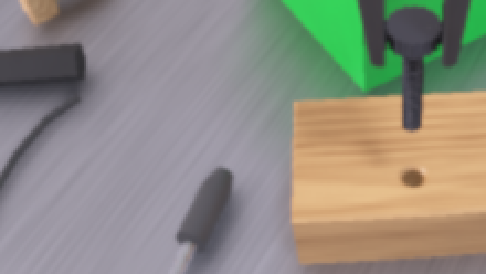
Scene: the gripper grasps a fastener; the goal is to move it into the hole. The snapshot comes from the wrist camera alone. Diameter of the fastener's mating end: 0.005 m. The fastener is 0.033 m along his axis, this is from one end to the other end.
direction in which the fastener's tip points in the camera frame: [0.00, 0.67, 0.74]

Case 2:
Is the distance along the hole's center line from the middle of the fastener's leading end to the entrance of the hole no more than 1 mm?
no
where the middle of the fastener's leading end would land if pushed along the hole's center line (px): [410, 189]

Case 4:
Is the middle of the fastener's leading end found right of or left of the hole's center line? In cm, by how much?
0.07 cm left

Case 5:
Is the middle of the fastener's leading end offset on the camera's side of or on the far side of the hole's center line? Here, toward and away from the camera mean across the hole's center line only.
camera's side

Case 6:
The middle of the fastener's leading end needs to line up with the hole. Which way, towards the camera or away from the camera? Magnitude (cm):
0.45 cm away
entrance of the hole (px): [413, 176]
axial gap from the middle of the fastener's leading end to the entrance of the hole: 2.57 cm
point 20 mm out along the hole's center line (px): [414, 126]
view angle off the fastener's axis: 39°
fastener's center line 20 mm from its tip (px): [413, 66]
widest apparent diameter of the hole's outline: 23 px
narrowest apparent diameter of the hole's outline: 18 px
